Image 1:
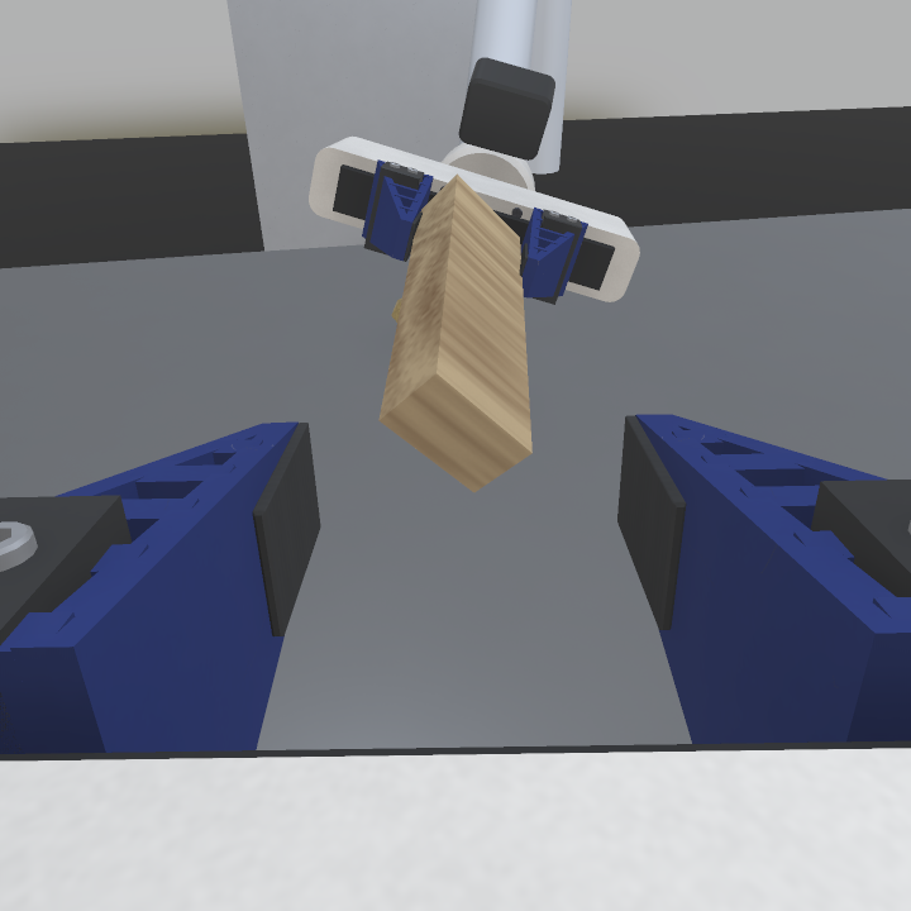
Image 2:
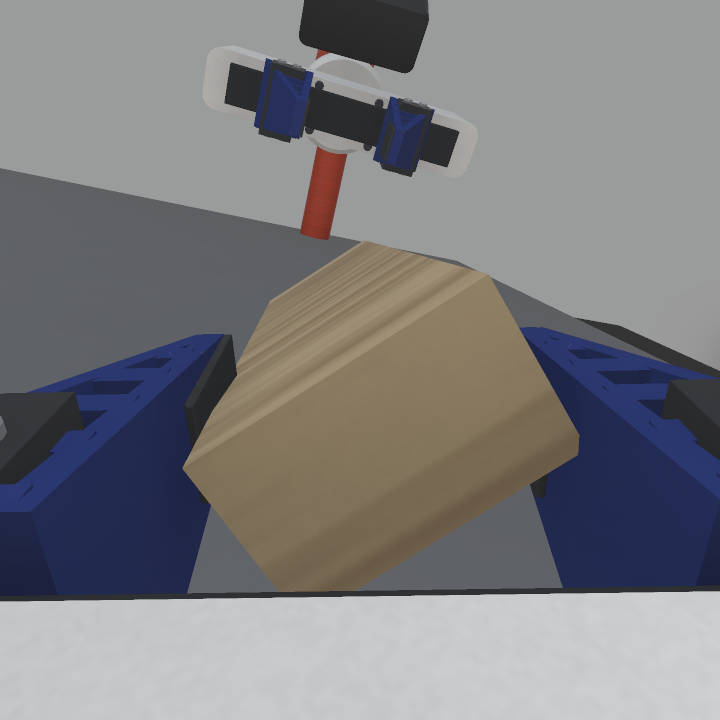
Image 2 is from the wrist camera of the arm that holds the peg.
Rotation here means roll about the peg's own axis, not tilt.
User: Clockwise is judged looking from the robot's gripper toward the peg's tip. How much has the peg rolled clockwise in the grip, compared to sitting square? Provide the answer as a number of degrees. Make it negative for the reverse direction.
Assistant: -31
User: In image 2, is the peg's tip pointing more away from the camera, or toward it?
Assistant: Away
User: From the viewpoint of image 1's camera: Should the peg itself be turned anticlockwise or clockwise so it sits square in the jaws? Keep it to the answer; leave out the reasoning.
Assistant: Anticlockwise
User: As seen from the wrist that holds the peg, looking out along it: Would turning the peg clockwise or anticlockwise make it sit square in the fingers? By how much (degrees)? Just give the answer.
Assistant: Clockwise, 31°
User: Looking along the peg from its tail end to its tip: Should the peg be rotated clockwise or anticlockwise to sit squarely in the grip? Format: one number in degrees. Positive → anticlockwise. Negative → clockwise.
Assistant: -31
